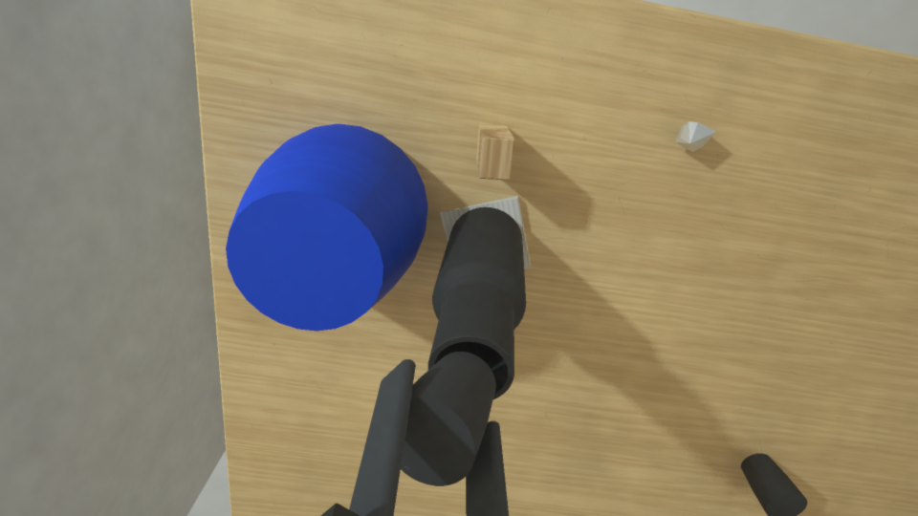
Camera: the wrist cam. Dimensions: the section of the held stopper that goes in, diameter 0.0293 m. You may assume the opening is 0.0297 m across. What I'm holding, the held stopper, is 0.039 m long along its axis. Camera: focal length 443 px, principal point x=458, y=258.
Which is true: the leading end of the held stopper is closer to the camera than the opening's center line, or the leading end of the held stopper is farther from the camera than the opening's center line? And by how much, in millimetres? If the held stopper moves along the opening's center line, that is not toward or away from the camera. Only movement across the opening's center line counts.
farther, 1.7 mm
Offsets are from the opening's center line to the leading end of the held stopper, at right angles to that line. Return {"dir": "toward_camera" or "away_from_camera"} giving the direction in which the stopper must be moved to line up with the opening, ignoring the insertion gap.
{"dir": "toward_camera"}
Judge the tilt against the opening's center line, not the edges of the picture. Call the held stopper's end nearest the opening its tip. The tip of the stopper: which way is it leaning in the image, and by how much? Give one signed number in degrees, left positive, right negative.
-13°
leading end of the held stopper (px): x=464, y=381
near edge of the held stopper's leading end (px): x=469, y=353
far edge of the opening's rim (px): x=467, y=399
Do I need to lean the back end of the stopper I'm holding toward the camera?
No.
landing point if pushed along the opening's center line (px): x=465, y=374
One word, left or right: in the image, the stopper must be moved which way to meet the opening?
right
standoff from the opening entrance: 3.9 mm
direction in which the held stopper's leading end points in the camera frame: [0.31, -0.23, 0.92]
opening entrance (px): x=470, y=371
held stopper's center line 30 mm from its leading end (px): x=437, y=425
